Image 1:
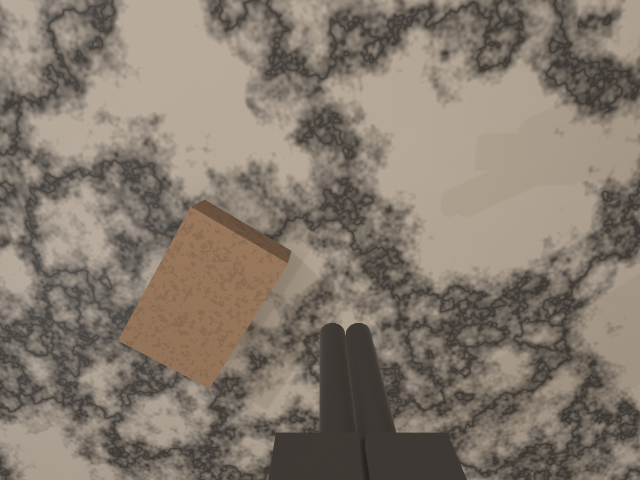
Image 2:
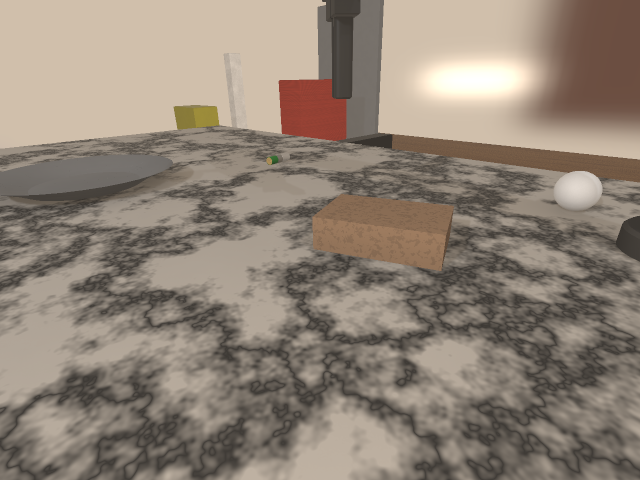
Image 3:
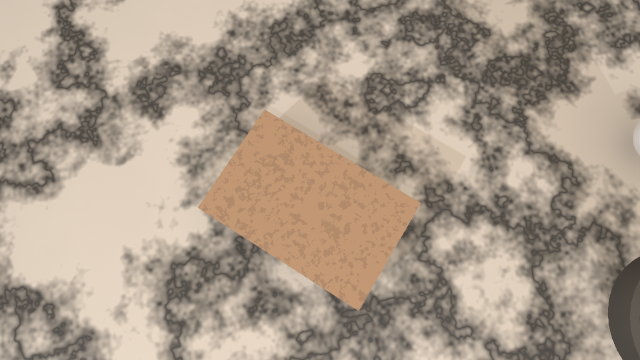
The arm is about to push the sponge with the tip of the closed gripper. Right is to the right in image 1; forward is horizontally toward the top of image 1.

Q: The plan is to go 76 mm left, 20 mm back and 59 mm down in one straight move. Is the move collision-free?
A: Yes.
